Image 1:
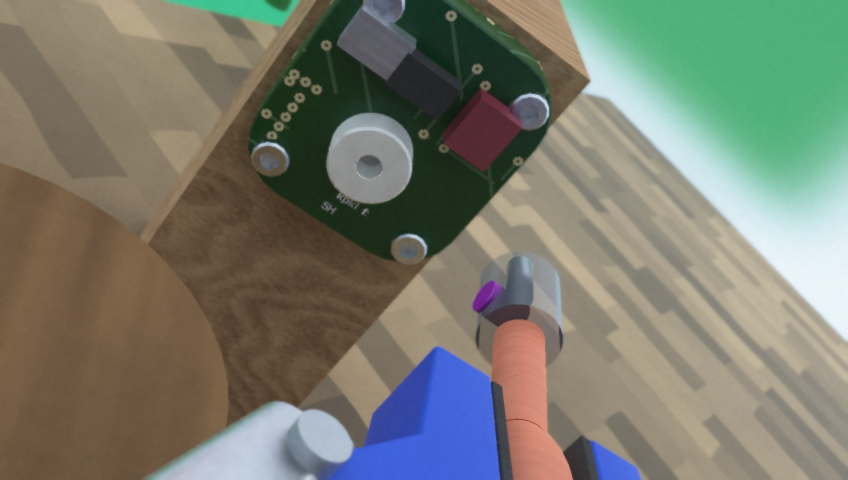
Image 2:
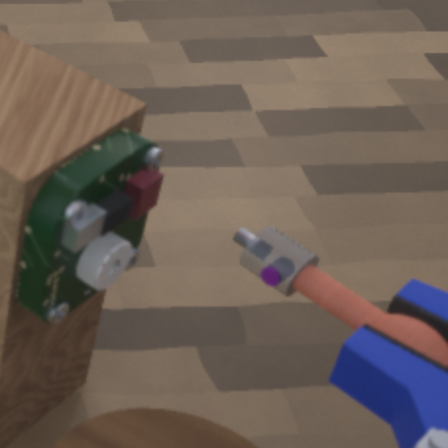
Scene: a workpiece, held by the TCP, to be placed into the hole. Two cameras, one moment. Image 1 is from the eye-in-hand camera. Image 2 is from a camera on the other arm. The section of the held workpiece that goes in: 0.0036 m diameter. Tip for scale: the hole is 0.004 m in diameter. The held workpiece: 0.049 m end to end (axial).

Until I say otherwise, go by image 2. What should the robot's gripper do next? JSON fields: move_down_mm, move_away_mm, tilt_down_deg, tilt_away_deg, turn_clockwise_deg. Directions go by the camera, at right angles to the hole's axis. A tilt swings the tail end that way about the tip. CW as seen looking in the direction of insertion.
{"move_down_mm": 20.5, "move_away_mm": -10.8, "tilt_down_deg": -4, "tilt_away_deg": 0, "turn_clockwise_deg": 0}
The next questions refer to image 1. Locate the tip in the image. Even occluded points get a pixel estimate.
(519, 266)
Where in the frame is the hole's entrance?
(369, 167)
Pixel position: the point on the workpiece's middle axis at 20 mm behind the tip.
(518, 357)
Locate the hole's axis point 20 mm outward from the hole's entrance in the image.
(357, 234)
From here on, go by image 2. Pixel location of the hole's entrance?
(114, 267)
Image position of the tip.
(238, 234)
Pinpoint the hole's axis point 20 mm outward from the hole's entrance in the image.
(188, 313)
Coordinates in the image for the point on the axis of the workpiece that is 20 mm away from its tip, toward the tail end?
(315, 285)
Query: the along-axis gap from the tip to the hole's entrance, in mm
16
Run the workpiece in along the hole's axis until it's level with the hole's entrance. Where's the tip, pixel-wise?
(178, 200)
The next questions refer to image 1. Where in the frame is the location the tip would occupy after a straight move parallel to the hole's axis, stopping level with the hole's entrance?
(512, 211)
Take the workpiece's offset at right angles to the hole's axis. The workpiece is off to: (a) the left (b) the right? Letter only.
b
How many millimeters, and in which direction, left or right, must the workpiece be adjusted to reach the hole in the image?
22 mm, left
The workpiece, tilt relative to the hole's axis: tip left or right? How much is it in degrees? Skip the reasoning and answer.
4 degrees right
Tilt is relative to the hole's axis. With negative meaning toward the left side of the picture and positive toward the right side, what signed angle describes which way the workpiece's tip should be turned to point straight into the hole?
-4°
